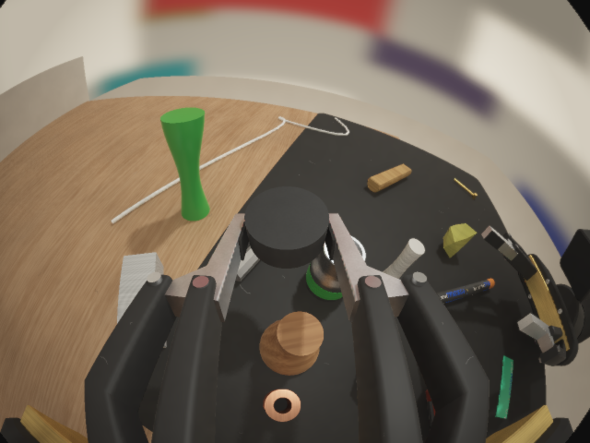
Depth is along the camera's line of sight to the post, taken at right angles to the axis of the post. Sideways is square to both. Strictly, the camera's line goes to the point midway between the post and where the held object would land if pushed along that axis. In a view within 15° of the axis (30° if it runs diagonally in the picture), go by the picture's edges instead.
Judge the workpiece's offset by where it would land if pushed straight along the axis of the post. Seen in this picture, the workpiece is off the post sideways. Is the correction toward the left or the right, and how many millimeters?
Toward the right, 29.8 mm
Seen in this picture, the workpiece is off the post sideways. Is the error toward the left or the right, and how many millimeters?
Toward the left, 29.8 mm
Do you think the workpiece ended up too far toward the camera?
Yes
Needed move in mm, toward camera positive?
-26.6 mm
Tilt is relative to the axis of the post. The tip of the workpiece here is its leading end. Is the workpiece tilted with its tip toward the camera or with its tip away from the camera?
It's tilted 6° with its tip away from the camera.
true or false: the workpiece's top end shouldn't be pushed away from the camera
false
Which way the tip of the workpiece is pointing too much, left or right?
It points too much to the right.
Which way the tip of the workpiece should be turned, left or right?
It should be turned to the left.
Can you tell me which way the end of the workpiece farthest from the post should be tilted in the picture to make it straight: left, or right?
Right
